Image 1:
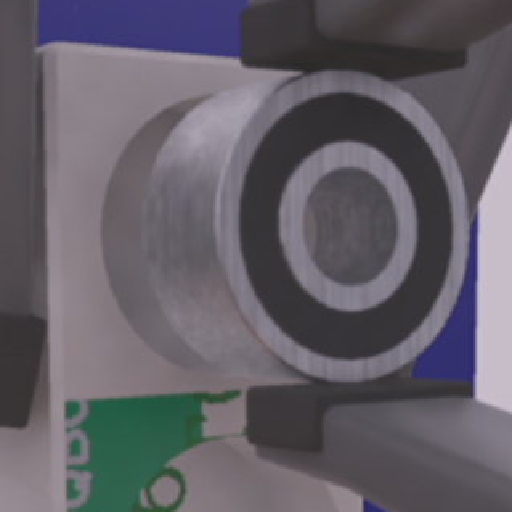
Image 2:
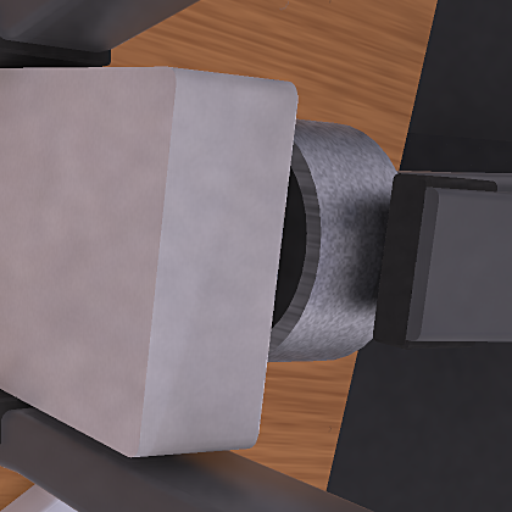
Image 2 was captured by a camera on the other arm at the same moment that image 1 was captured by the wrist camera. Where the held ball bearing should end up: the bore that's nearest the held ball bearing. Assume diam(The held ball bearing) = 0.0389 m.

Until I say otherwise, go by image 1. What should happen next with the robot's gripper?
It's lined up and straight, so guide it straight in.
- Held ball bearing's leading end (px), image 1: [271, 232]
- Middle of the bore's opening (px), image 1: [227, 236]
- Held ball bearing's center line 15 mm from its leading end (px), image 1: [337, 227]
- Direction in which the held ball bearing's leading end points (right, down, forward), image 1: [-0.60, -0.01, 0.80]
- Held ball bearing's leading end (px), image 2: [233, 239]
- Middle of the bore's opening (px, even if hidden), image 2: [176, 236]
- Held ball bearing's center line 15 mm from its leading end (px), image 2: [306, 241]
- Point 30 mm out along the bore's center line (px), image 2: [325, 242]
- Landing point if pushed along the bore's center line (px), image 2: [177, 237]
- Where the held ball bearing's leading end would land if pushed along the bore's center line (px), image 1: [227, 235]
